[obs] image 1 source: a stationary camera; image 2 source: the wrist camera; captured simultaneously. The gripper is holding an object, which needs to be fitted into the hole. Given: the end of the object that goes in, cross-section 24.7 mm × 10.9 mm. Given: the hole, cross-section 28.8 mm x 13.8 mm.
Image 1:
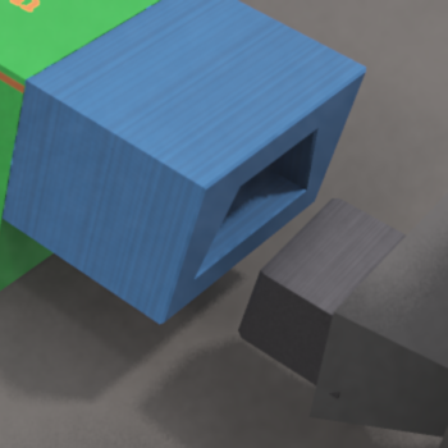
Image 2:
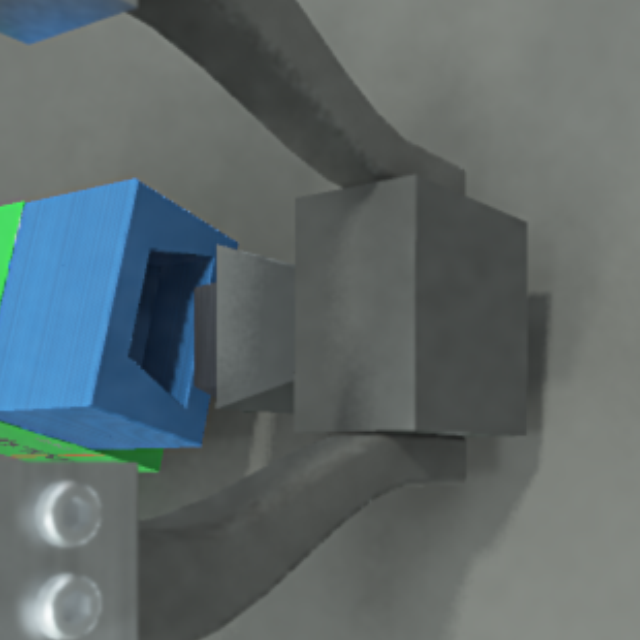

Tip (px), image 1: [292, 256]
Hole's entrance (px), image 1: [265, 196]
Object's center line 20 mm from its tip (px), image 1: [419, 331]
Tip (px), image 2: [216, 341]
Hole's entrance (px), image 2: [171, 317]
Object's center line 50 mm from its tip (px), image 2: [454, 318]
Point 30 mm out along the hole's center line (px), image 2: [302, 301]
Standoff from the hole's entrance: 8 mm
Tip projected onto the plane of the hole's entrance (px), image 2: [183, 344]
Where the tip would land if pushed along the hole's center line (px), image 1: [244, 227]
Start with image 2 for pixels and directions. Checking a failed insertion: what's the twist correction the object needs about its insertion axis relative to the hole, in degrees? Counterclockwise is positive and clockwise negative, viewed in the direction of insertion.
-14.0°
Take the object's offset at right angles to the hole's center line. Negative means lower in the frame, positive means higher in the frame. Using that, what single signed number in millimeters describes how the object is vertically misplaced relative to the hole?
-5 mm
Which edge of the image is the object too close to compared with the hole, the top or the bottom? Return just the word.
bottom
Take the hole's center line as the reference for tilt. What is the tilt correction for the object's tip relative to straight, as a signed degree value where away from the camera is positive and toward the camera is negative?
-2.4°
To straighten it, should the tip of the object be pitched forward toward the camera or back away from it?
The tip should be pitched forward toward the camera.
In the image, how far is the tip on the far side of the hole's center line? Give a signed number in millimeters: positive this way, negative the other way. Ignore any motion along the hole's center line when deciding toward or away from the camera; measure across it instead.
2
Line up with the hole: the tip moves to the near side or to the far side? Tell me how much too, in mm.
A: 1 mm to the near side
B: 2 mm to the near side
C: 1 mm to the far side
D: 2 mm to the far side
B
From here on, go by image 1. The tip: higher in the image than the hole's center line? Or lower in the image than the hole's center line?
Lower
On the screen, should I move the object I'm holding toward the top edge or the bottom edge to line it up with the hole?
top
